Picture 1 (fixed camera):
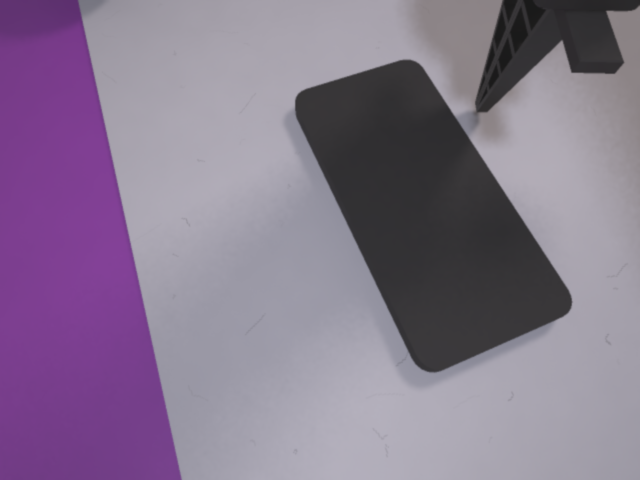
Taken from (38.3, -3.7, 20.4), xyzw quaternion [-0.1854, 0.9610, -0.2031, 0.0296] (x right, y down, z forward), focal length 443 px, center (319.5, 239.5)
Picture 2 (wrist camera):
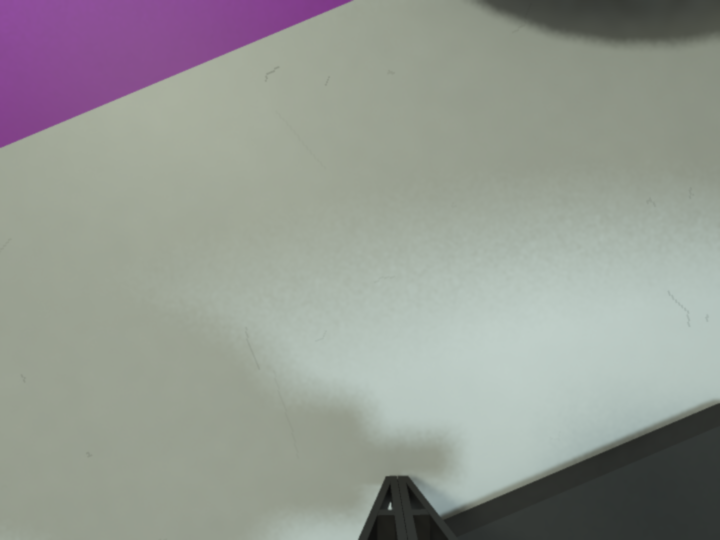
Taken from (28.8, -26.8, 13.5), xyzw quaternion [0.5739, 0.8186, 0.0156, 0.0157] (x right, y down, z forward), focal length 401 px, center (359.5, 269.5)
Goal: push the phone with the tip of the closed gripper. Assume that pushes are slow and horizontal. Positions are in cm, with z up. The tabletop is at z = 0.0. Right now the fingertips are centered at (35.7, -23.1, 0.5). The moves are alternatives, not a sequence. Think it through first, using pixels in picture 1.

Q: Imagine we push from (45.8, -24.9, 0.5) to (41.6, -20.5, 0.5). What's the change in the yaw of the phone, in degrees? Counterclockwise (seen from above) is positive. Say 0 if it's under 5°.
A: Center of mass: (418, 194)
Path: (327, 34) to (369, 108)
The line of the push goes through the center of mass.
That leaves almost no lever to turn it.
Answer: 0

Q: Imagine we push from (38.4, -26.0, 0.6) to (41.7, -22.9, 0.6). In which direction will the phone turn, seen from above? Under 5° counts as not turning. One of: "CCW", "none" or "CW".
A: Center of mass: (418, 194)
Path: (448, 57) to (380, 78)
Looking along the push, its line passes 7.7 cm right of the center of mass.
Pushing on the right turns it counterclockwise.
Answer: CCW

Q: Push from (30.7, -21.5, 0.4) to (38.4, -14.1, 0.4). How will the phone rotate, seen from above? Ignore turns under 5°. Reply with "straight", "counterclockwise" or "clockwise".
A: Center of mass: (418, 194)
Path: (563, 158) to (387, 223)
Looking along the push, its line passes 0.9 cm left of the center of mass.
Pushing on the left turns it clockwise.
Answer: clockwise

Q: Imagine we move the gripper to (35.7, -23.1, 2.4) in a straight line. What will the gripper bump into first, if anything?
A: Path of the gripper's tip: (480, 107) to (493, 83)
Height above the table: 0.5 cm to 2.4 cm
Nothing is in the way.
Answer: Nothing

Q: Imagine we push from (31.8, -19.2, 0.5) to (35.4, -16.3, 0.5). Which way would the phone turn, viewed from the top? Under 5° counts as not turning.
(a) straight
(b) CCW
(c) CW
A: Center of mass: (418, 194)
Path: (537, 184) to (456, 208)
Looking along the push, its line passes 1.3 cm left of the center of mass.
Pushing on the left turns it clockwise.
Answer: c

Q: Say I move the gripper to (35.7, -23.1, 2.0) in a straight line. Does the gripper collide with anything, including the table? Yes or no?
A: Path of the gripper's tip: (480, 107) to (490, 88)
Height above the table: 0.5 cm to 2.0 cm
Nothing is in the way.
Answer: No
